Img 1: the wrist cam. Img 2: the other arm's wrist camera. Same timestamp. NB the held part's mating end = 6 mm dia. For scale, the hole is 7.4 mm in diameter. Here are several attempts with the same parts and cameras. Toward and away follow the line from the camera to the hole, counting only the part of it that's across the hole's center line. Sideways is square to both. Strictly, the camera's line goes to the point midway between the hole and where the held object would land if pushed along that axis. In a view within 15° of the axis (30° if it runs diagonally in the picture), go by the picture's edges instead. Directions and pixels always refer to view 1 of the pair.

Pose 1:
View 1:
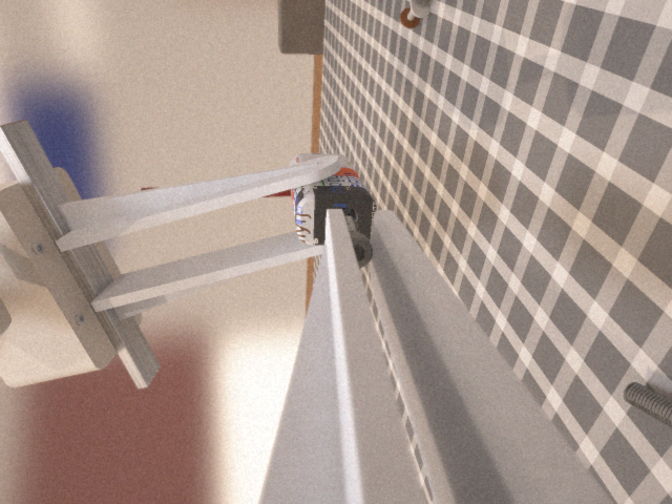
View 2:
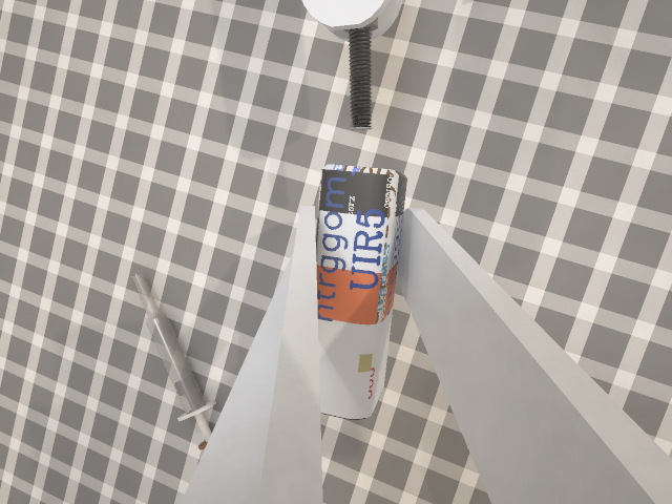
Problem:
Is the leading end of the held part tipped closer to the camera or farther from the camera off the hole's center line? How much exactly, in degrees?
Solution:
Farther, 7 degrees

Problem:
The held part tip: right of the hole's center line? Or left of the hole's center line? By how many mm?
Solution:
0 mm

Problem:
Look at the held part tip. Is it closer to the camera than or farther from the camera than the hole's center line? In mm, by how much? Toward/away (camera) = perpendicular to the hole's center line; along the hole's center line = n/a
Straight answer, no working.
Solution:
Closer, 2 mm
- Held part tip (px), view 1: [347, 223]
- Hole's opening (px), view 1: [346, 217]
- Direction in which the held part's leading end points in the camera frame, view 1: [-0.05, -0.33, 0.94]

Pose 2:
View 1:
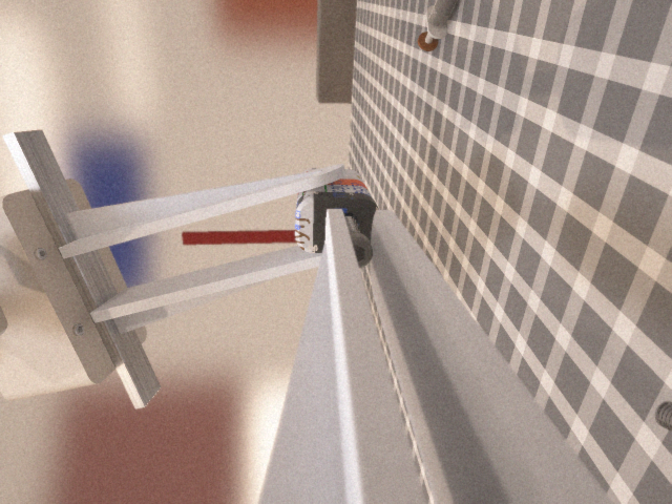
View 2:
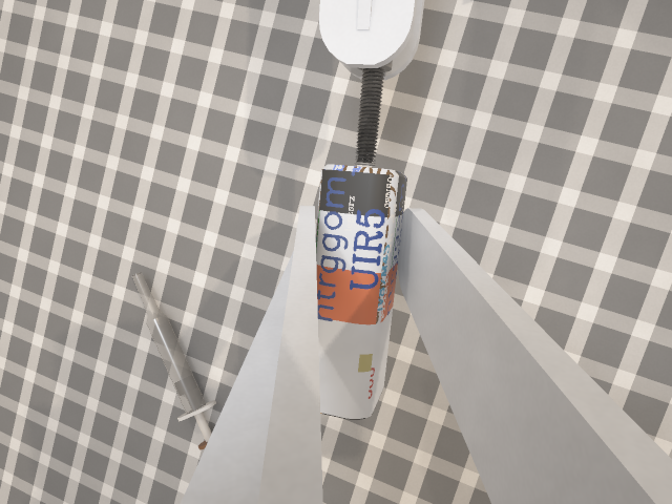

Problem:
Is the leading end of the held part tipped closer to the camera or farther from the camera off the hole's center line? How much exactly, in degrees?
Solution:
0 degrees

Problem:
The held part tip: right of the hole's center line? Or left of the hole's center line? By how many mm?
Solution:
0 mm

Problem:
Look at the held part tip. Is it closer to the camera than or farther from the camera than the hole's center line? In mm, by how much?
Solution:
0 mm
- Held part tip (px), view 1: [347, 224]
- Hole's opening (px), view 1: [347, 223]
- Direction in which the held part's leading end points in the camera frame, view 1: [-0.05, -0.32, 0.94]

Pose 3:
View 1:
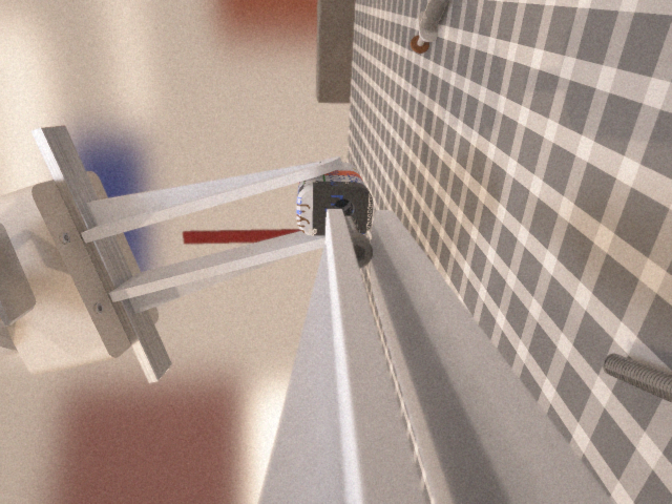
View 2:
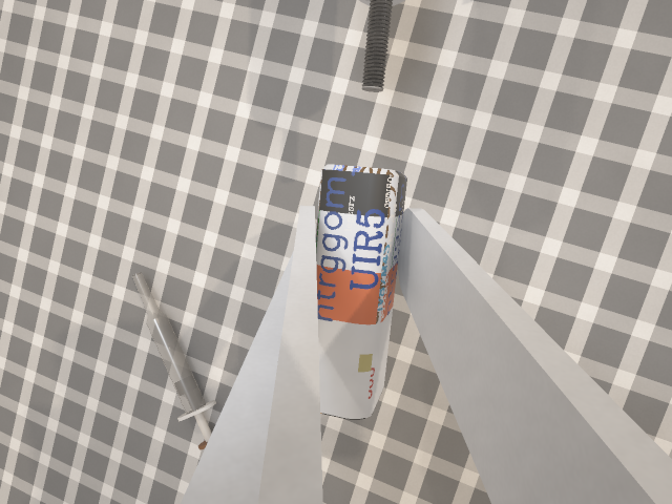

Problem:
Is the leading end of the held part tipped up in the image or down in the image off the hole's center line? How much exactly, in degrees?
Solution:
0 degrees

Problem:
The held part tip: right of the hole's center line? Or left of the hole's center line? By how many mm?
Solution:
0 mm

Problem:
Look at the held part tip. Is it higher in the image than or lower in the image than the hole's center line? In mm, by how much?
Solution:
0 mm
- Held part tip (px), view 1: [347, 223]
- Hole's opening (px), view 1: [343, 208]
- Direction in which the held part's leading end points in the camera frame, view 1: [-0.05, -0.33, 0.94]
